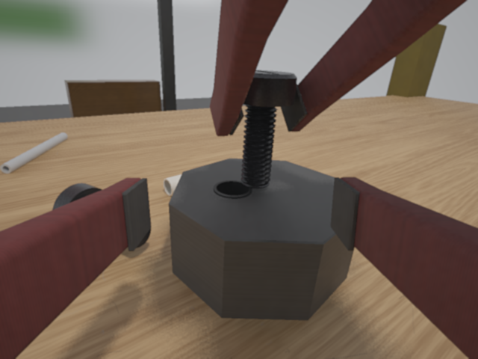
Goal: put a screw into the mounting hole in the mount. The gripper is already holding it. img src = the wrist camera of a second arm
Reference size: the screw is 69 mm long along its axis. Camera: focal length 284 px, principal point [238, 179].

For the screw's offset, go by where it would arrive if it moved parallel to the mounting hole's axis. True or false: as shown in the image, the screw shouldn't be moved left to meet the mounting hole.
False

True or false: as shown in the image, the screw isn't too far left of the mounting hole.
True

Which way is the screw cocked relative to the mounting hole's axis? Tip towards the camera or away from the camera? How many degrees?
0.0°

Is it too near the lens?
No

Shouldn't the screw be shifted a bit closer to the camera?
Yes
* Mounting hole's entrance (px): [232, 188]
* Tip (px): [255, 182]
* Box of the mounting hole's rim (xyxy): [216, 181, 249, 195]
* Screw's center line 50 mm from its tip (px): [261, 106]
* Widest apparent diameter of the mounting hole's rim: 33 px
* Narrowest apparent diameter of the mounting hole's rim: 14 px
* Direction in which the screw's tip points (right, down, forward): [-0.05, 0.91, 0.40]
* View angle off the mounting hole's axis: 64.4°
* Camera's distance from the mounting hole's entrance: 18.4 cm
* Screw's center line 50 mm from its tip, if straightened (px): [261, 106]
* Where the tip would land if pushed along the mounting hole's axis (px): [255, 185]
